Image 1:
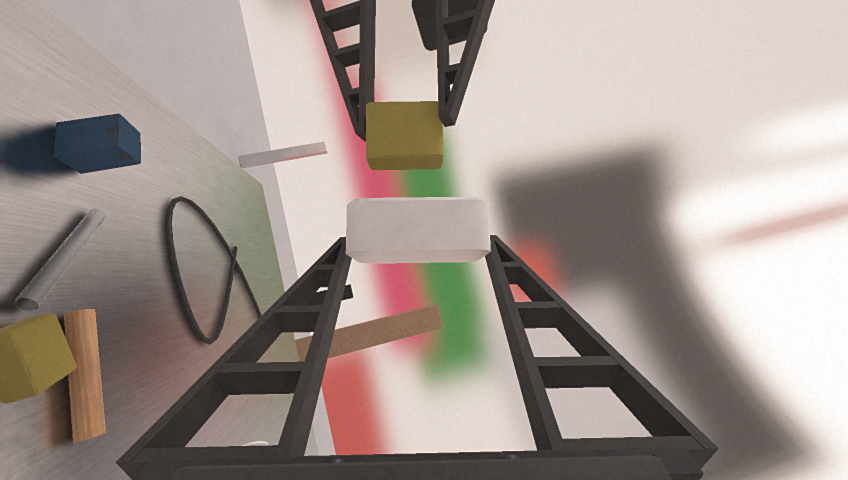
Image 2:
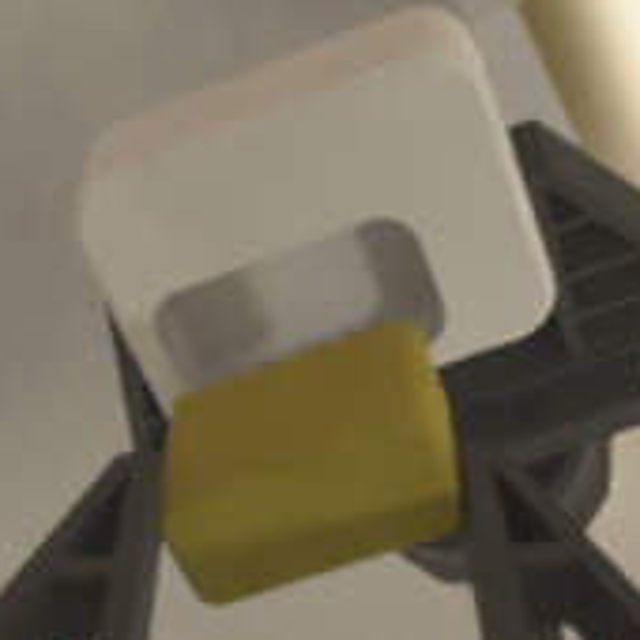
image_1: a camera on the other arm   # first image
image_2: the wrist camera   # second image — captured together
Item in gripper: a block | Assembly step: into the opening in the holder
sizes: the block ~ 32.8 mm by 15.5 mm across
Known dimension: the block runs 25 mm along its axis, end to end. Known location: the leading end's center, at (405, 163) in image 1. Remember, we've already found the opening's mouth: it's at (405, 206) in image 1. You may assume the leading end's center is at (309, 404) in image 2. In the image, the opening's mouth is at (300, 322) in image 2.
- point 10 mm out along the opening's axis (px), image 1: (405, 184)
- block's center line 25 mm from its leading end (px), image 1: (404, 110)
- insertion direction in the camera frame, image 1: [0.02, 0.98, -0.18]
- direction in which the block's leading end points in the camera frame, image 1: [0.02, 0.98, -0.17]
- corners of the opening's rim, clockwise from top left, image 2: (139, 304), (406, 206), (456, 338), (203, 427)
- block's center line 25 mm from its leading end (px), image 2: (311, 521)
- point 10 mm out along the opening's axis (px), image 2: (301, 357)
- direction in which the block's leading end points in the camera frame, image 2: [-0.03, -0.55, 0.84]
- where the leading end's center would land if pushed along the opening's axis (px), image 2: (307, 336)
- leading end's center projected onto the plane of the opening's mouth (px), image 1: (405, 204)
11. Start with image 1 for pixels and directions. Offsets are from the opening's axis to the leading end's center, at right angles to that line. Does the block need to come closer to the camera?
No.
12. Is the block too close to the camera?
Yes.
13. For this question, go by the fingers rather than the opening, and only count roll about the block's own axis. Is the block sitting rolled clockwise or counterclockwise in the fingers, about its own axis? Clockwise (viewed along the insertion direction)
counterclockwise
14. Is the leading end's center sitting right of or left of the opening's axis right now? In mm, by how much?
0.0 mm
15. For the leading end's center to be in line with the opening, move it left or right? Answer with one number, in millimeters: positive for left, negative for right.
0.0
